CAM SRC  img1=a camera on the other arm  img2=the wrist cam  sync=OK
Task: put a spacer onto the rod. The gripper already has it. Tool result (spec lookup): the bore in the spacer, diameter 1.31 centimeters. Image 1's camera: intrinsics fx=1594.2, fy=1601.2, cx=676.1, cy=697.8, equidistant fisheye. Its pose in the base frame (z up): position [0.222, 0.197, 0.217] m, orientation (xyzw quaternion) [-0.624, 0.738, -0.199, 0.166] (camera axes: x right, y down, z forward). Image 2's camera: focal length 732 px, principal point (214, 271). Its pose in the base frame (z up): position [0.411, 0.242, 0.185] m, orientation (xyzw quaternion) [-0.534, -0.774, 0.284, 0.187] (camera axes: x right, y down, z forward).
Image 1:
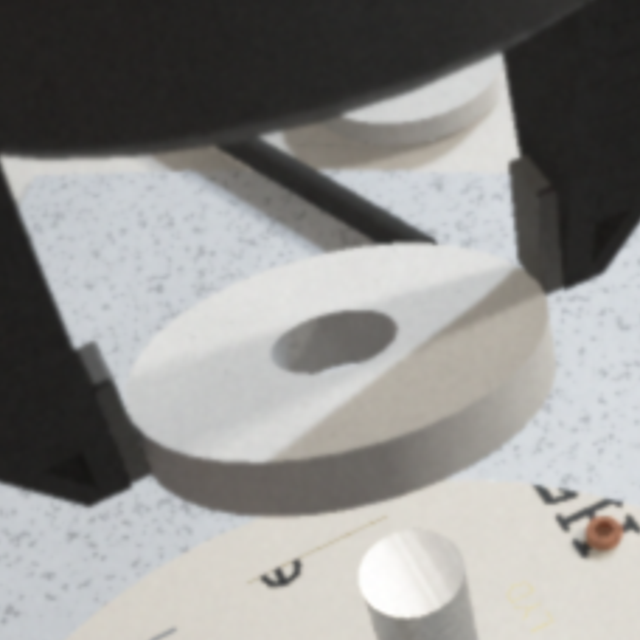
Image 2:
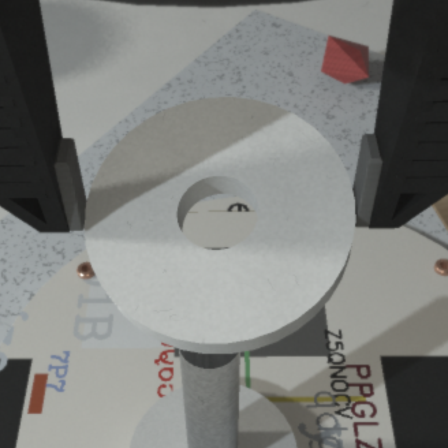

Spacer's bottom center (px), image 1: (346, 395)
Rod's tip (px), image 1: (412, 572)
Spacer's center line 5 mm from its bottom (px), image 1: (336, 352)
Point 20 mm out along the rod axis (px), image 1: (388, 468)
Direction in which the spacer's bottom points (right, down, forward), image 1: [0.08, 0.74, 0.66]
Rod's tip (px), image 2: (209, 342)
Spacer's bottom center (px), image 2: (221, 228)
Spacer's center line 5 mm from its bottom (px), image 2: (218, 215)
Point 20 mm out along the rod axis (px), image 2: (207, 280)
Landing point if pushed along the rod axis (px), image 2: (222, 342)
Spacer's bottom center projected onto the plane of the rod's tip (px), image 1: (392, 581)
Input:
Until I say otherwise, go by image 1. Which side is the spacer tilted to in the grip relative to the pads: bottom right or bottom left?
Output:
Left
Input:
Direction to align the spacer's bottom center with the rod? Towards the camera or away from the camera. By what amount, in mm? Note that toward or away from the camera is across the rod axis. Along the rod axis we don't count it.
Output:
Away, 0.6 mm
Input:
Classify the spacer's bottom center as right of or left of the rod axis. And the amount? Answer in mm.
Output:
Left, 2.5 mm
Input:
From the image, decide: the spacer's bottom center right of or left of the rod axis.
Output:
Left
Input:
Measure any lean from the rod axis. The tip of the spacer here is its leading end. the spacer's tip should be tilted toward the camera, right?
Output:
no
